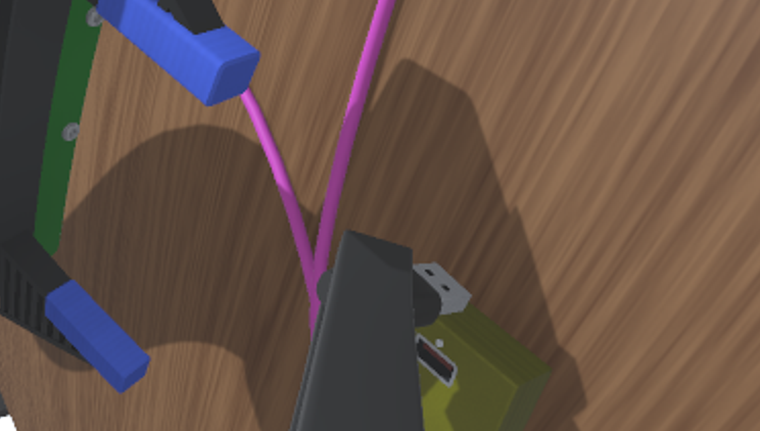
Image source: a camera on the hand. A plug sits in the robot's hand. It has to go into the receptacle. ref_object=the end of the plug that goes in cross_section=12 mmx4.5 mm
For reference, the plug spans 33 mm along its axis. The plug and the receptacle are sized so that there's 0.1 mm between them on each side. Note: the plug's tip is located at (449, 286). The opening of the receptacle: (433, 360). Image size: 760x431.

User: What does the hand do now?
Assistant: Swing the plug's tail end 5° down in the image and 8° away from the camera, pivoting on its leading end. Twist it 5° counterclockwise, as seen from its tail end. Shift the plug 14.6 mm down in the image and 15.1 mm away from the camera. Then push it straight in.
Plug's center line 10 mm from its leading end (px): (419, 290)
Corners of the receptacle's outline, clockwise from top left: (419, 337), (454, 367), (448, 383), (414, 352)
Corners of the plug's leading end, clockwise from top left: (436, 261), (472, 295), (463, 311), (427, 278)
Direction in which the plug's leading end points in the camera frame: [0.63, -0.11, 0.77]
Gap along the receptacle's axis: 2.2 mm
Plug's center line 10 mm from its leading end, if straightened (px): (416, 296)
